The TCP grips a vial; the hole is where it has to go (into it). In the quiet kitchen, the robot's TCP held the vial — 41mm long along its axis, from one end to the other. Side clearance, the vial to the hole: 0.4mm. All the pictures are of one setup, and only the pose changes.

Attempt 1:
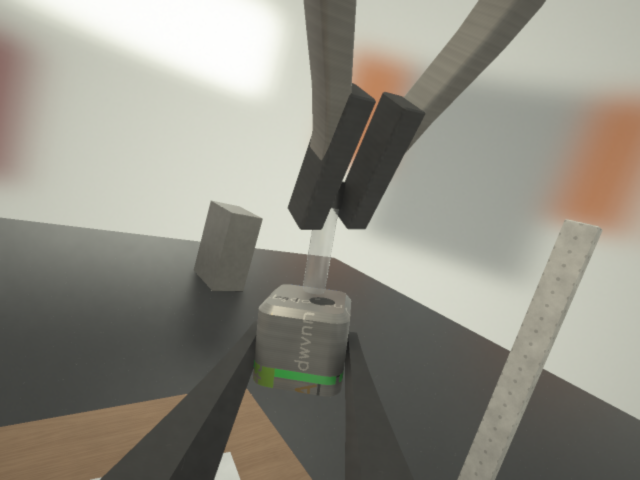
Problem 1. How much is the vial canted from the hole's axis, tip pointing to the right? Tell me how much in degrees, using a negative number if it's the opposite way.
-3.2

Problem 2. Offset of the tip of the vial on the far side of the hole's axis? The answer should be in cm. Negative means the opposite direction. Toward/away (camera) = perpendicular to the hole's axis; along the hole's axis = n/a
0.6

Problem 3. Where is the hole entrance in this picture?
(322, 301)

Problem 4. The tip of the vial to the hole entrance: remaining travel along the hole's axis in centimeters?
0.2 cm

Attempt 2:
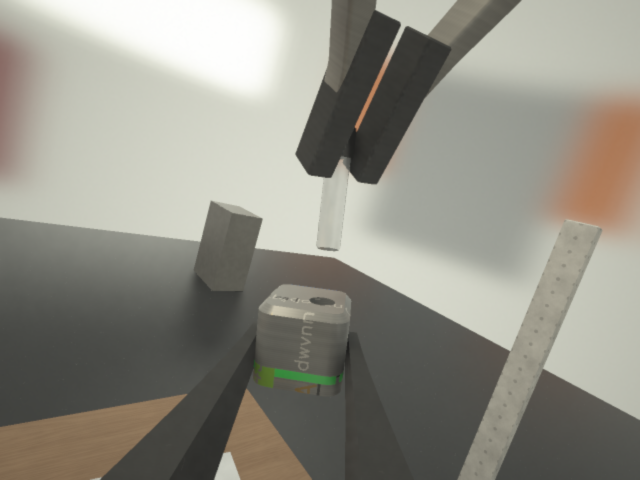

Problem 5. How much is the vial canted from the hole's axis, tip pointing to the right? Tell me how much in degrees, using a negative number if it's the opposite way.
0.0

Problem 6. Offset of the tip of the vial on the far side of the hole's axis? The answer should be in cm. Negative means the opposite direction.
0.0

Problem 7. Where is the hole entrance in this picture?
(322, 301)

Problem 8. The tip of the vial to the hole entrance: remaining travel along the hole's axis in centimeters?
1.9 cm

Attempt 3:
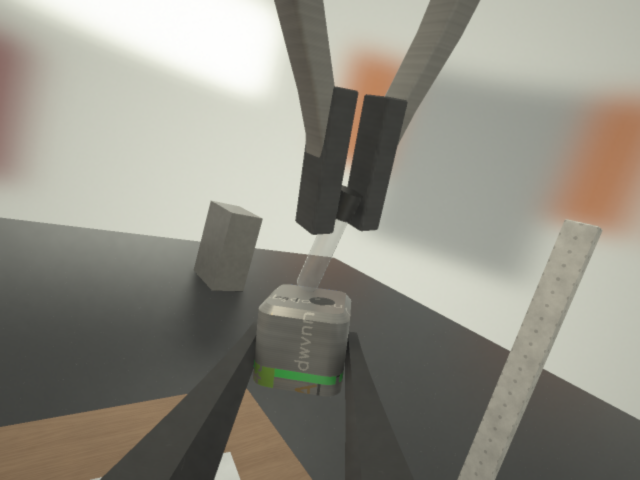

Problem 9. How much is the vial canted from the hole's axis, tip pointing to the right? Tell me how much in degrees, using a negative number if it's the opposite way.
-16.6

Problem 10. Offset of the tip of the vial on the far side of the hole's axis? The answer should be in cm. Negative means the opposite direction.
1.2

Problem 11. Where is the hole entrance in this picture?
(322, 301)

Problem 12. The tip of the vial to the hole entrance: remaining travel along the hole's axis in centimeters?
0.2 cm

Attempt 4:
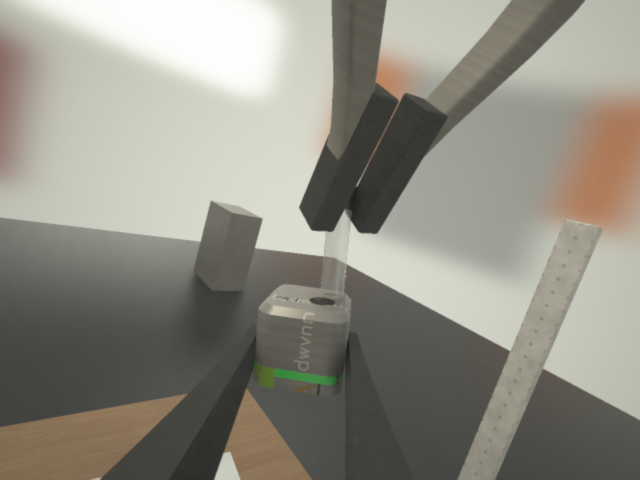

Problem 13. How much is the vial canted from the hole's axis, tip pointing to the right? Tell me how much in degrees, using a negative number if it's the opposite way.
1.1

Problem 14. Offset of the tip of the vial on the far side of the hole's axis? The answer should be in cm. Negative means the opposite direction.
0.2

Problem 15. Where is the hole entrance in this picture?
(322, 301)

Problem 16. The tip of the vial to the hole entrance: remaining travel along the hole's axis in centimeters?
0.2 cm

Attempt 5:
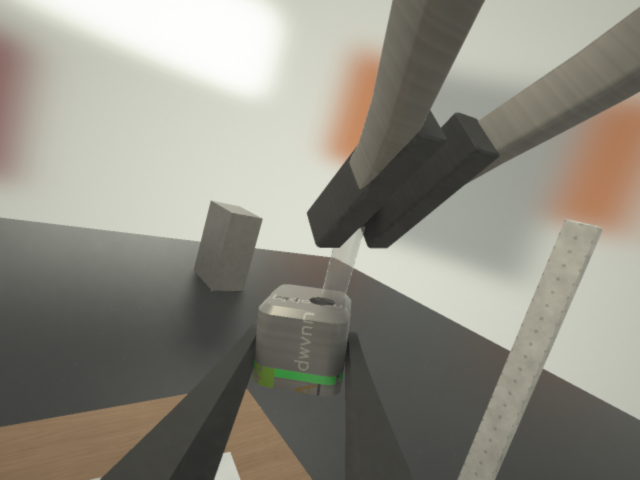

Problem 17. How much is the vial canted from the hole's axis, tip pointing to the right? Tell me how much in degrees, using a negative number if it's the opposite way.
-6.3

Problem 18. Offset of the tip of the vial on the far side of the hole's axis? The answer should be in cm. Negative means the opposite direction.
0.2

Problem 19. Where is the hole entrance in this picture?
(322, 301)

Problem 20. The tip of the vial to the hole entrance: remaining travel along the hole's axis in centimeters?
0.2 cm

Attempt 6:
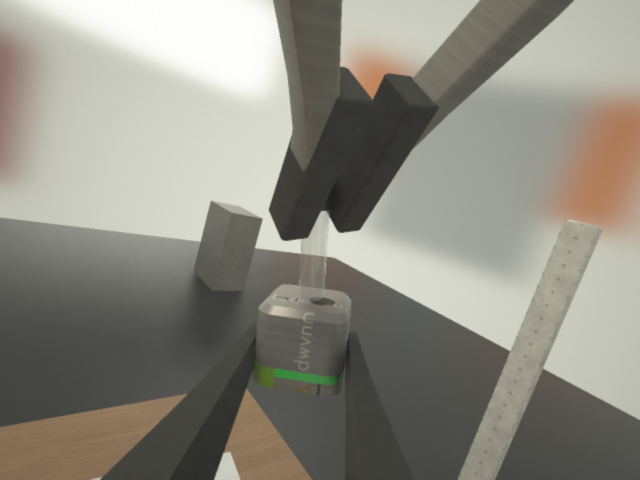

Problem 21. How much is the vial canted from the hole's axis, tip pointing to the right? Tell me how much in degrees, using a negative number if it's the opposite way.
2.3

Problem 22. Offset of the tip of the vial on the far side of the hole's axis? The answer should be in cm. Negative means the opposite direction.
-0.4

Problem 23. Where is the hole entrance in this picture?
(322, 301)

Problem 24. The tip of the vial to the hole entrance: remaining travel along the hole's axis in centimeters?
0.3 cm

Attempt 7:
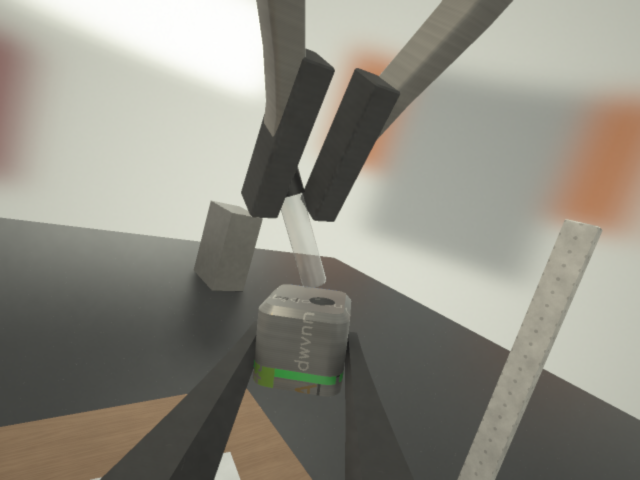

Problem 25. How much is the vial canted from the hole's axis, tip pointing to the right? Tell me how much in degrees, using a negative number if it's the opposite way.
20.8

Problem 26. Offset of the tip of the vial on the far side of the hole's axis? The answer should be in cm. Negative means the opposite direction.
-0.2

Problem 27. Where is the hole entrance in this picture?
(322, 301)

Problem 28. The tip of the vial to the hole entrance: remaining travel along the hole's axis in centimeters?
0.6 cm

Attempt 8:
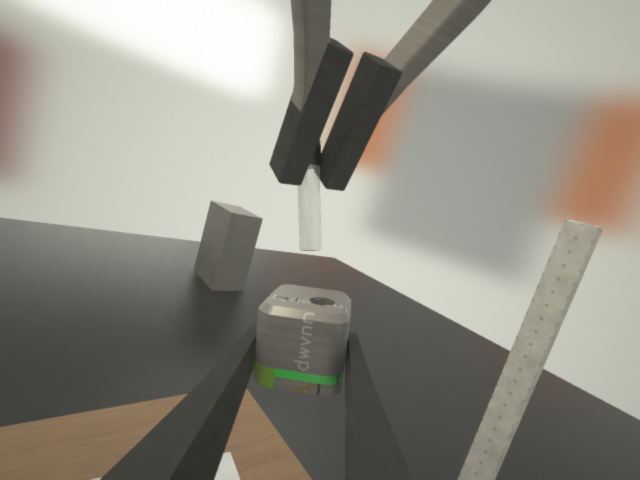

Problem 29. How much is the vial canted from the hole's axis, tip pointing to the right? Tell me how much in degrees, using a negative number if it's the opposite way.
8.1

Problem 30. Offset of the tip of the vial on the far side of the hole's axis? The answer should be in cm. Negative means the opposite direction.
1.0

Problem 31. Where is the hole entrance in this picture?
(322, 301)

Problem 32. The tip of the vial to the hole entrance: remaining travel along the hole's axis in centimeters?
1.6 cm
